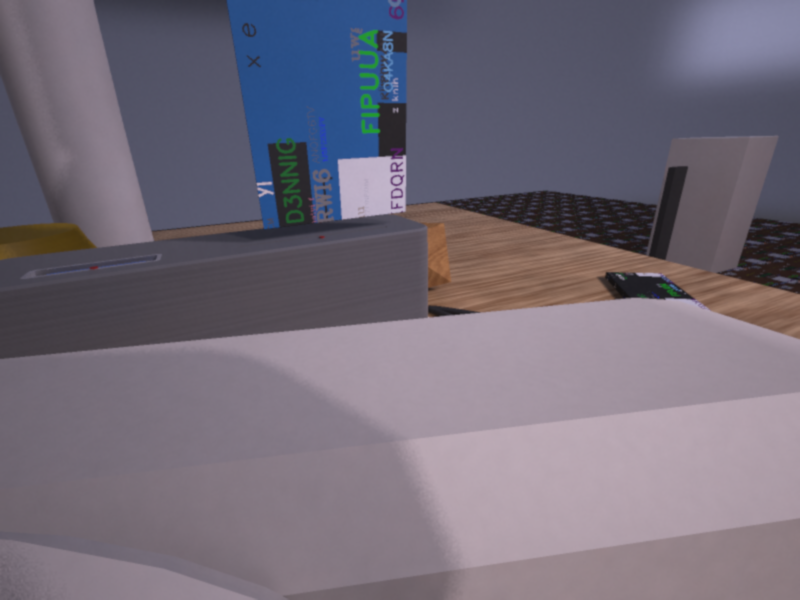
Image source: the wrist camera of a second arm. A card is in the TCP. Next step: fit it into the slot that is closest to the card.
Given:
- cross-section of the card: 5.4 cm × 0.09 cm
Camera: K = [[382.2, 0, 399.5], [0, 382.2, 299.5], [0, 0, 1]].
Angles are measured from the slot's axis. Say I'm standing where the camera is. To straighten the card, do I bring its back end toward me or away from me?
Away

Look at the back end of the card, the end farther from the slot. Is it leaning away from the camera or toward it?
Toward it
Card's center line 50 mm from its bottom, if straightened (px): [325, 62]
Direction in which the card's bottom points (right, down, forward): [0.00, 0.89, 0.45]
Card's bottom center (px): [339, 219]
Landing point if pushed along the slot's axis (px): [341, 232]
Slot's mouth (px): [319, 235]
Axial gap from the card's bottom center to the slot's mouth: 5 mm

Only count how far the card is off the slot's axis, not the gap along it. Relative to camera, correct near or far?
Near

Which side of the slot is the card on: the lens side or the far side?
the far side

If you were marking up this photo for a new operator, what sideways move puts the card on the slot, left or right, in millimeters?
Left, 8 mm

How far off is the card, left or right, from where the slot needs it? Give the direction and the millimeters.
8 mm right

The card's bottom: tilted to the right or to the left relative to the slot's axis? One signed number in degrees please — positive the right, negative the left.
-1
